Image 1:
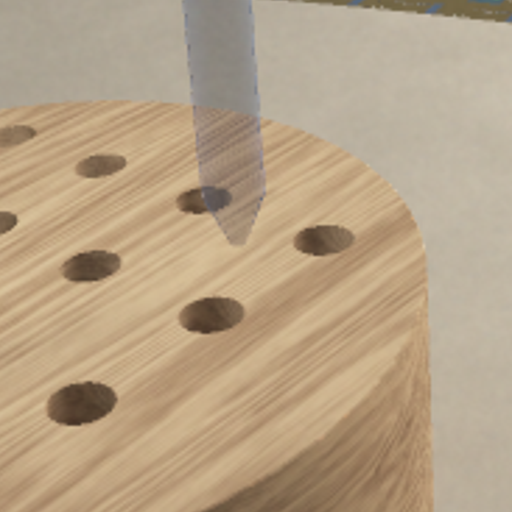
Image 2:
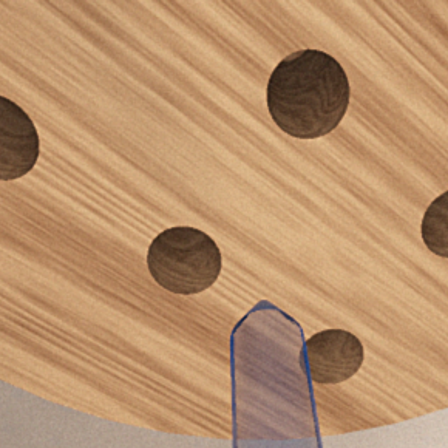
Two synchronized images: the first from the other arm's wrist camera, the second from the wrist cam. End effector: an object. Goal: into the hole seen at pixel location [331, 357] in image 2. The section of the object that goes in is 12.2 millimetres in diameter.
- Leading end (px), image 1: (238, 242)
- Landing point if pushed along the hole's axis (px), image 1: (242, 277)
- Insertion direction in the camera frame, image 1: [0.01, 0.85, 0.52]
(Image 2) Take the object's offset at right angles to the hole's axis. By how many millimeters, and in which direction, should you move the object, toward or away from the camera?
18 mm away from the camera
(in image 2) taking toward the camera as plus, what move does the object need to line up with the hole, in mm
-18 mm
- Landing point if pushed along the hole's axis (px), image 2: (261, 285)
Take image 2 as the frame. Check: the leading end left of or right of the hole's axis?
Left
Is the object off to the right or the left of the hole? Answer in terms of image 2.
It's off to the left.
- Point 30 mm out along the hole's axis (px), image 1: (314, 106)
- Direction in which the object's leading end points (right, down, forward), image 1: [0.00, 0.84, 0.54]
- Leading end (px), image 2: (264, 307)
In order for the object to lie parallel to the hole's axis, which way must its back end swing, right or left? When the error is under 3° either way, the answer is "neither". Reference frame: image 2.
neither
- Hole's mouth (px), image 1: (323, 240)
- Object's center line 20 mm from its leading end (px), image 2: (270, 375)
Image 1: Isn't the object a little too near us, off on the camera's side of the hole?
Yes
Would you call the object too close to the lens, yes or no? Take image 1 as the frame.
Yes
